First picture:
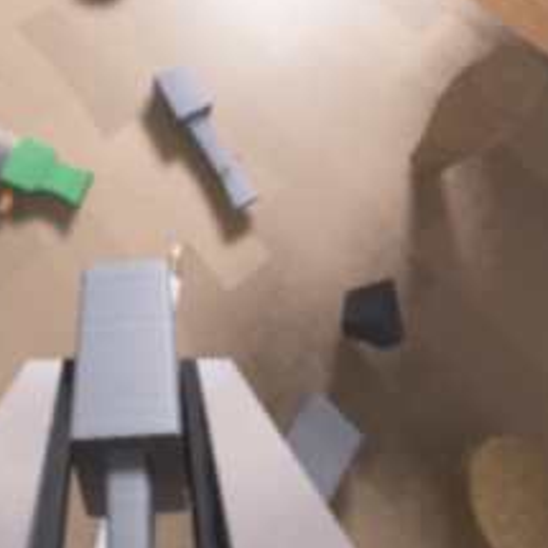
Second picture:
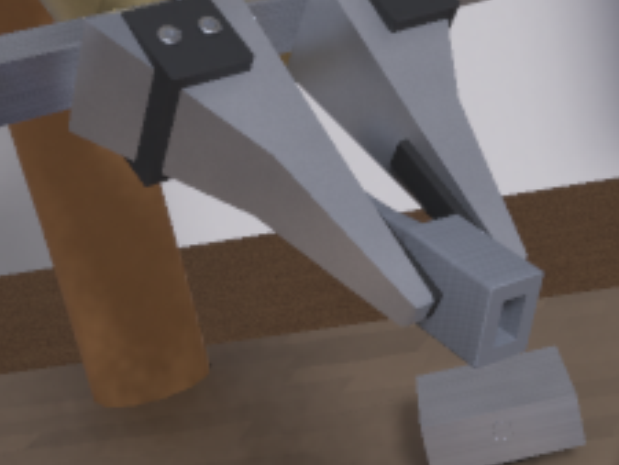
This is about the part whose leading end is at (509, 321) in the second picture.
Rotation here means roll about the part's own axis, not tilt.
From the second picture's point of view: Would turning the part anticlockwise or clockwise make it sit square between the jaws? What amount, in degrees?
6 degrees anticlockwise
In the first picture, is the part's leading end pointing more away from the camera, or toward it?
Away
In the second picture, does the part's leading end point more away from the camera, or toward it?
Toward
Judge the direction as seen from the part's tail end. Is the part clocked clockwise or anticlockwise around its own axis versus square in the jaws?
Anticlockwise
